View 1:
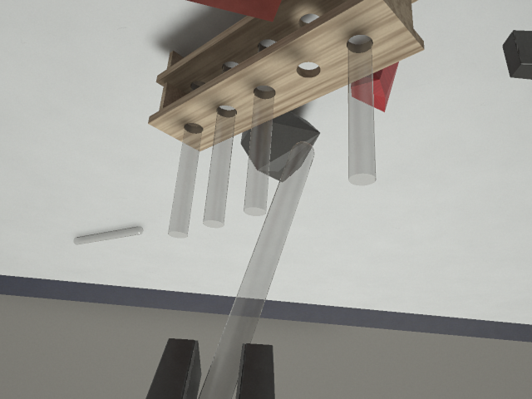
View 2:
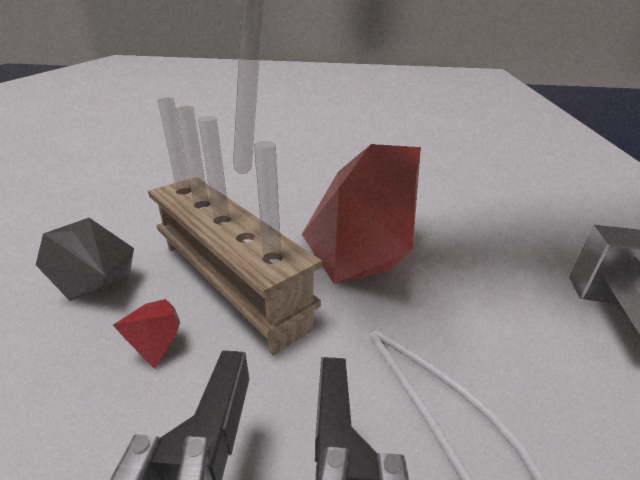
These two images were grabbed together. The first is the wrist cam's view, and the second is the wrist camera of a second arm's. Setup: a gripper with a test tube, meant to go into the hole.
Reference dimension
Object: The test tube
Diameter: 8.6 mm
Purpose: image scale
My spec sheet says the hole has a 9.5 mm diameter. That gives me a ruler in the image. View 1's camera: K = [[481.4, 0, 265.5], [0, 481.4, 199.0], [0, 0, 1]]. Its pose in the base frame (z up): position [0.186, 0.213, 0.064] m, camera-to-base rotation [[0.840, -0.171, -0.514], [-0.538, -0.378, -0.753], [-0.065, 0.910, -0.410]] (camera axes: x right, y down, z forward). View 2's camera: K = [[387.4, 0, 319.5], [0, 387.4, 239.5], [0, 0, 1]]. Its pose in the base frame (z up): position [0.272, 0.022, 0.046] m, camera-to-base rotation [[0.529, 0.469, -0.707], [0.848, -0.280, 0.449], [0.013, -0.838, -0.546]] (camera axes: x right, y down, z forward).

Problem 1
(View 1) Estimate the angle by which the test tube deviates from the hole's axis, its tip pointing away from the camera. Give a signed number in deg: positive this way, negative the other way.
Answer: +7
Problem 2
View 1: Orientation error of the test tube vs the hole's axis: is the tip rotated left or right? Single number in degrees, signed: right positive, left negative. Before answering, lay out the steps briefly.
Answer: Tip at x=305, y=144
50 mm back along its center line: x=262, y=266
If it were straight, that would be at x=300, y=279
The difference has a component of 38.3 px left
At about 3.15 px/mm, that's 38.3 / 3.15 = 12.2 mm
Its tail end leans asin(12.2 / 50) = 14° that way, so its tip points right
Final answer: +14
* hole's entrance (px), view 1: x=308, y=70
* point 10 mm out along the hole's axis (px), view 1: x=307, y=90
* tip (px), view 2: x=241, y=173
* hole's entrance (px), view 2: x=245, y=237
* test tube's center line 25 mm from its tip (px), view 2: x=245, y=117
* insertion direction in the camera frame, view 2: [-0.01, 0.84, 0.55]
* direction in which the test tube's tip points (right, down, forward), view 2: [-0.13, 0.94, 0.32]
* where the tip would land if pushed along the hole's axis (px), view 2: x=248, y=237
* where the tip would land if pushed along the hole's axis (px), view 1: x=308, y=67
